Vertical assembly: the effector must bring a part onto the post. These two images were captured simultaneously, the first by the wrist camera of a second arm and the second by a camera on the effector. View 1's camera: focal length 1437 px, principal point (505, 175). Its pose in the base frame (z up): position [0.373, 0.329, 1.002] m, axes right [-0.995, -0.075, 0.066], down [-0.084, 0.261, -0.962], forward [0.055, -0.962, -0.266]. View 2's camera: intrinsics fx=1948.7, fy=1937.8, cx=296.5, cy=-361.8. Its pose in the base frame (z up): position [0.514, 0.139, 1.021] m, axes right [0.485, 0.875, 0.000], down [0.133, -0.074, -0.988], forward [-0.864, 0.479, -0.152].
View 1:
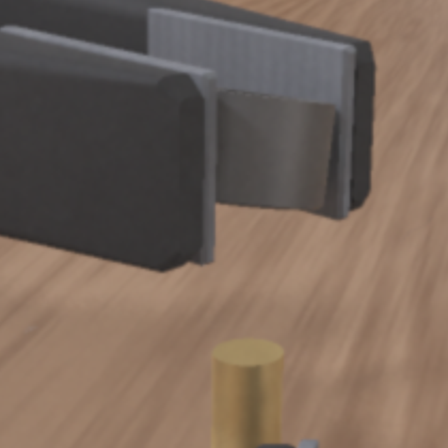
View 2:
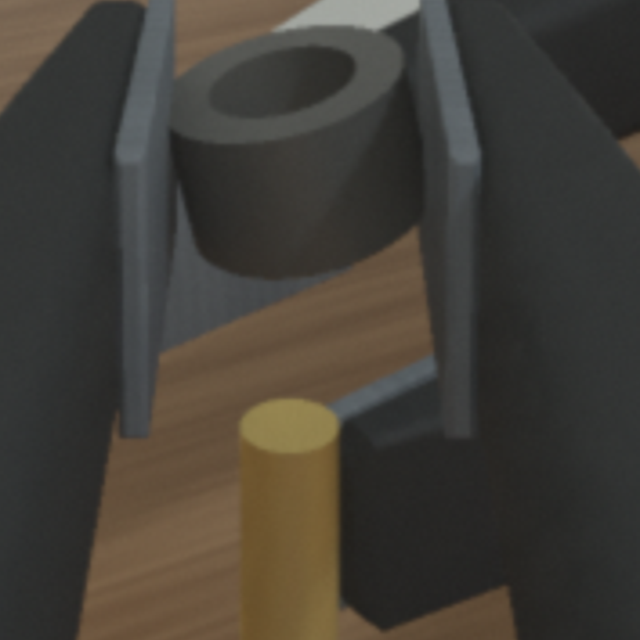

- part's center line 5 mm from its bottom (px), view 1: (241, 145)
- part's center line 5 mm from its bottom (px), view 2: (297, 147)
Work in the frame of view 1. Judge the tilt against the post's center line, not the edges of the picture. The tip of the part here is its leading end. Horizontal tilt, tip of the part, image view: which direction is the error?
Left
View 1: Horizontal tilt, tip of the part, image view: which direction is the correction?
Right
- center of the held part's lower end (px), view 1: (234, 197)
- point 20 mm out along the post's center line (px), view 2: (289, 154)
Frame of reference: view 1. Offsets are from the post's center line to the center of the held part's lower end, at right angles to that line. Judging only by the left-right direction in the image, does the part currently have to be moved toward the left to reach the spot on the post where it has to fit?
No
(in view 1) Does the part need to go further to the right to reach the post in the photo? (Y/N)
Y
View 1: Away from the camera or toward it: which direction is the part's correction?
Away from the camera.
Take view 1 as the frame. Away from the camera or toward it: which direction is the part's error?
Toward the camera.
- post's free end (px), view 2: (289, 425)
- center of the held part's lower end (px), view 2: (313, 213)
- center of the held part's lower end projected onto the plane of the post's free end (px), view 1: (232, 355)
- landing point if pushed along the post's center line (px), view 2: (313, 430)
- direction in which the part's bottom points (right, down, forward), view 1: [-0.13, 0.99, 0.06]
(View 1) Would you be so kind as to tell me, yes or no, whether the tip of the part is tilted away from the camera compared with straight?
No
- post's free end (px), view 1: (248, 351)
